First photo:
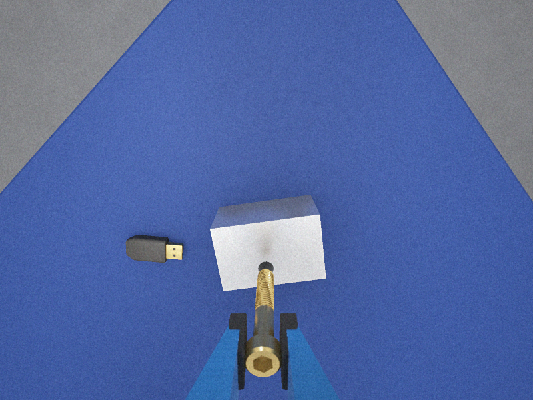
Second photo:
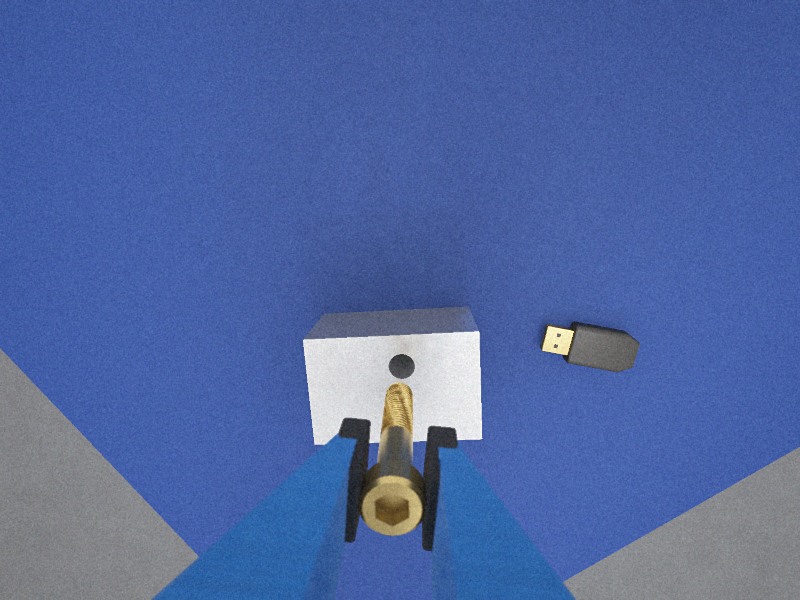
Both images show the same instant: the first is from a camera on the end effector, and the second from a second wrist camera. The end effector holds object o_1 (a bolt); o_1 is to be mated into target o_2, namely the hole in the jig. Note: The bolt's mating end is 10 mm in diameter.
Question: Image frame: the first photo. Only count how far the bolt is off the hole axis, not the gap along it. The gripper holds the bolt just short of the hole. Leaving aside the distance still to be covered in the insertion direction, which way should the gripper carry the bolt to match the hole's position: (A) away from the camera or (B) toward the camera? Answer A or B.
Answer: A
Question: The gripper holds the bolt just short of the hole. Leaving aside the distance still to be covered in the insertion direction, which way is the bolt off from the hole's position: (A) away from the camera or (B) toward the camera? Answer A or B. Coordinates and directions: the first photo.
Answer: B
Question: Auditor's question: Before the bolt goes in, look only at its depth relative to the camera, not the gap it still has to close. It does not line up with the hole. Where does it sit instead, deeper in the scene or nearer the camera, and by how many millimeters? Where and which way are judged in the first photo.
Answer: Nearer the camera, 4.5 mm
